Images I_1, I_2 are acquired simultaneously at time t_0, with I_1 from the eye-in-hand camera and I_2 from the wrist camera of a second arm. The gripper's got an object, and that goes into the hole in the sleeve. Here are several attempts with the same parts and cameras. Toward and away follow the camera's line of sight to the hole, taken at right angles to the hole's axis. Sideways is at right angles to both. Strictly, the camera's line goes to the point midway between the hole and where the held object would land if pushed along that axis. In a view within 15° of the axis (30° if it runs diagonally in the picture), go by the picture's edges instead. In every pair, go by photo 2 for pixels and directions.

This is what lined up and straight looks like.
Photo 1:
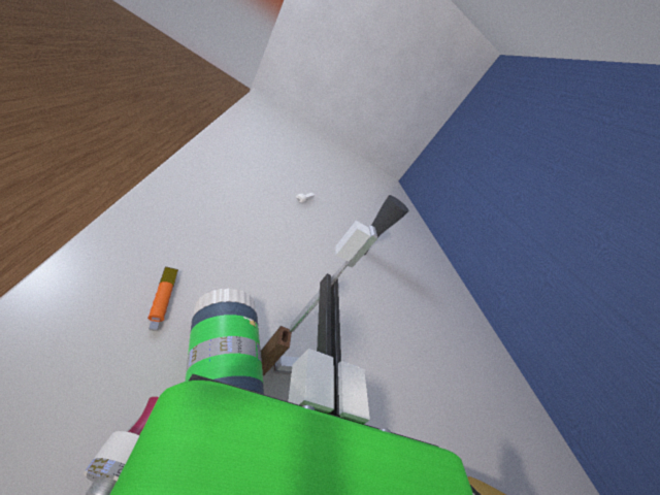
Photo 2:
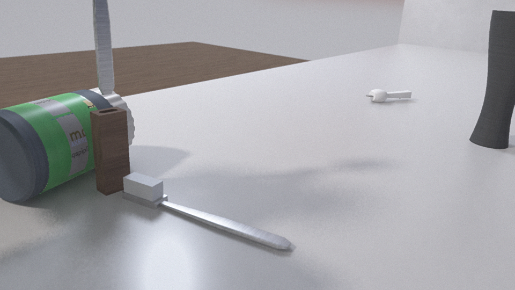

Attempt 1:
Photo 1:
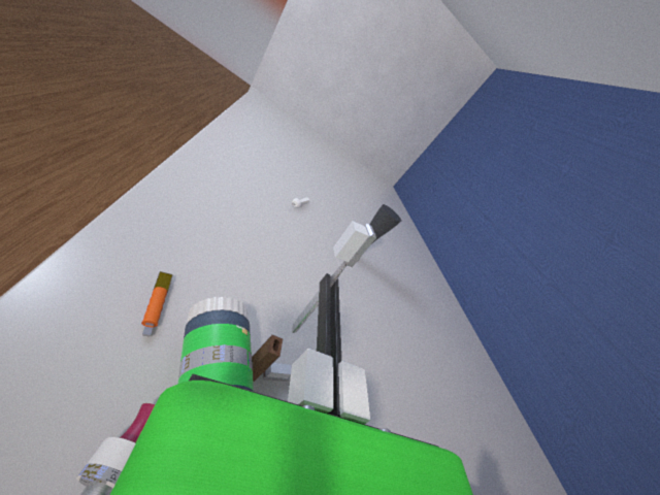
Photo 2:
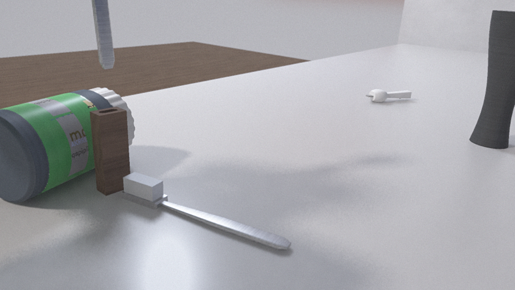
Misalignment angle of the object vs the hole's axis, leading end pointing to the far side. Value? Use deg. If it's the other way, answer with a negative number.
-4

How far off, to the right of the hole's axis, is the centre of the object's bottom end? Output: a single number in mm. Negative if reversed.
1

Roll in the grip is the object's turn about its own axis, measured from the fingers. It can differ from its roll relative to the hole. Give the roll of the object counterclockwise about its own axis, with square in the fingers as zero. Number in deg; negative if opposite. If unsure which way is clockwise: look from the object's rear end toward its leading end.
9

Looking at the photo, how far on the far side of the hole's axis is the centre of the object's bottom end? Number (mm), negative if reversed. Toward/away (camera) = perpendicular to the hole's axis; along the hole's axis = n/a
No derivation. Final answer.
-1

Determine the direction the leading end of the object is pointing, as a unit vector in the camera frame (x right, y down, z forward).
[0.01, 0.95, 0.30]

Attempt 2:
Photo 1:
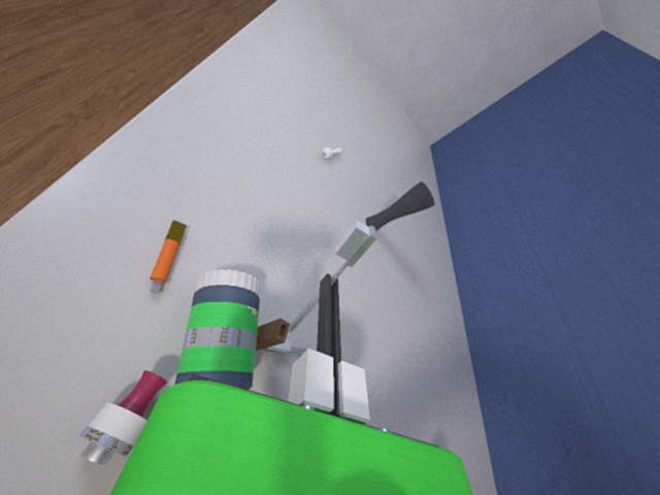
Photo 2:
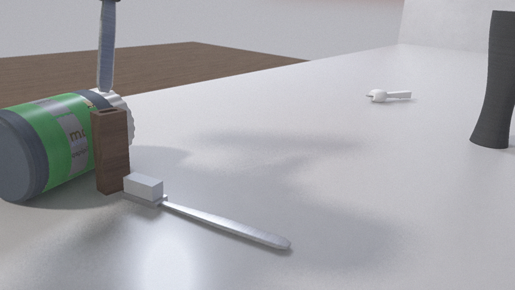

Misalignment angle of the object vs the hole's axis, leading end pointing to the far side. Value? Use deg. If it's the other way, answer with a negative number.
-20

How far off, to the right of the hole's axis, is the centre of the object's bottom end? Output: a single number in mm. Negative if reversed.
-1

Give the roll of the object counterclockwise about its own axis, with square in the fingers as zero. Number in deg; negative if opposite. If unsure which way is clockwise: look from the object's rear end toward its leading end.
-4

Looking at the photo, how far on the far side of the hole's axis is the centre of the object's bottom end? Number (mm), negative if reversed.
-1

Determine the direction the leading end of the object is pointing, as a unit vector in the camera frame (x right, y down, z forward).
[-0.05, 1.00, -0.01]

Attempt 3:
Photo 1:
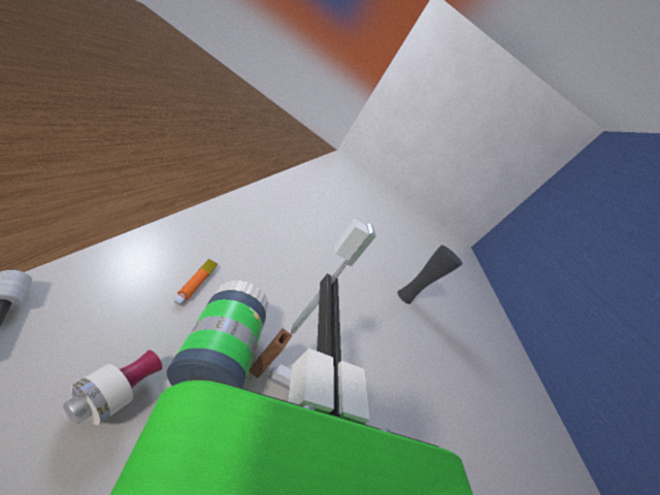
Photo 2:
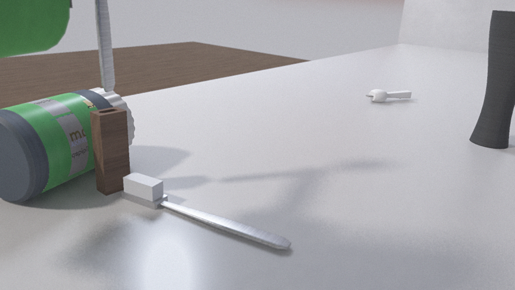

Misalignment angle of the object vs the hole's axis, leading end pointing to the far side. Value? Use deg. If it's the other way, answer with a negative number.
-1

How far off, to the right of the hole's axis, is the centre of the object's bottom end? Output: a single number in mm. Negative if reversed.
1

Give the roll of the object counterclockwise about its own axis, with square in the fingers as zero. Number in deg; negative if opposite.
0

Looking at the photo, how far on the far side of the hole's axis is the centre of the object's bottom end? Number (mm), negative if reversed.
-1

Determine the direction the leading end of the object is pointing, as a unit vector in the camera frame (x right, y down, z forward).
[-0.03, 0.94, 0.33]

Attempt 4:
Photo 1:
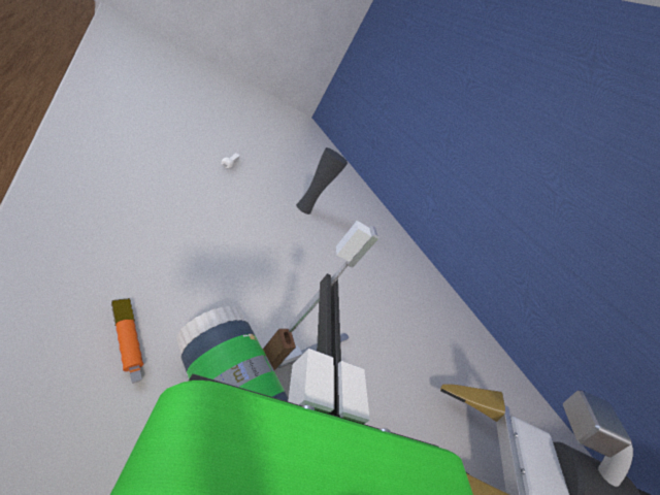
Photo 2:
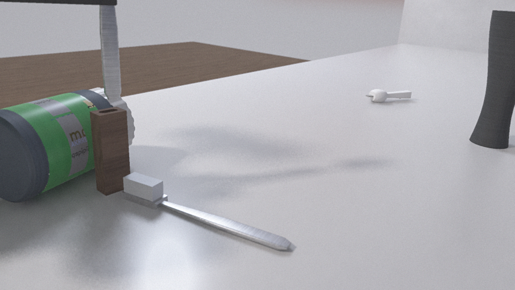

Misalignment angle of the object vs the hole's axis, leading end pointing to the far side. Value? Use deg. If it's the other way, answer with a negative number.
1

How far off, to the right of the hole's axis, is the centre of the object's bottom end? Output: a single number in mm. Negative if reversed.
3

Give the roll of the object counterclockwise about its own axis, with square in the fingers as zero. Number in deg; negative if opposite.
0

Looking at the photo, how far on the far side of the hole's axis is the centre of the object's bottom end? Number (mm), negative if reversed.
2

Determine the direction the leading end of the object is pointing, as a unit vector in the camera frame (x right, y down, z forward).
[-0.06, 0.93, 0.36]

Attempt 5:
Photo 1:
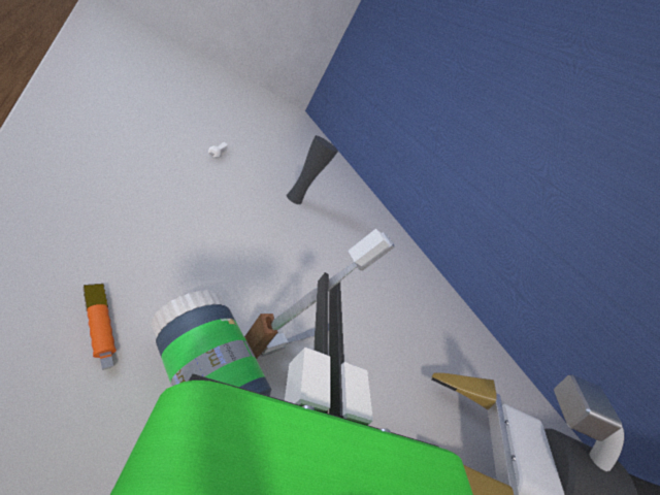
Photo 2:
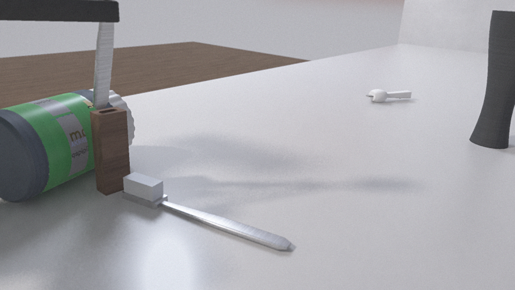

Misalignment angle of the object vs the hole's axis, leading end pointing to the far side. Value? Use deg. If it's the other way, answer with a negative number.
16

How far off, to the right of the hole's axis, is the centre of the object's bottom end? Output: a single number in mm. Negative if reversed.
-4

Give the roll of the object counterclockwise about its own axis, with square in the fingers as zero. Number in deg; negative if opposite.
29

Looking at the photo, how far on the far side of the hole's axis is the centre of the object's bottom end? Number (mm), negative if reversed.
-3

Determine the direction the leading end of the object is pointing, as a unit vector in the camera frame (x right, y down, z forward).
[-0.27, 0.81, 0.53]
